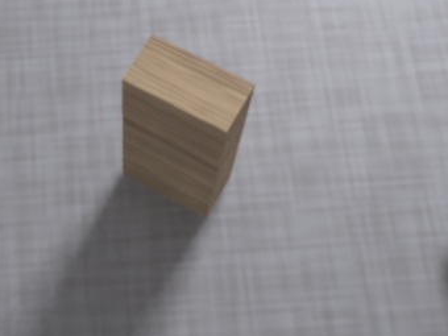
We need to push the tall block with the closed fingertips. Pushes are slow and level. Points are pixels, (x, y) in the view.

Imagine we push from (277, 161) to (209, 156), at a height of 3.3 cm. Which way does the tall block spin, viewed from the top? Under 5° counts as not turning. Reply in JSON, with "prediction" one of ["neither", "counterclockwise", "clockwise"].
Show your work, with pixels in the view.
In the view, it goes mostly left.
The center of mass is at (181, 133). Projected to the push's height, it's at (179, 153).
The push's line passes through the center of mass.
Pushing left, through the center of mass, slides it with almost no turn.
Answer: {"prediction": "neither"}
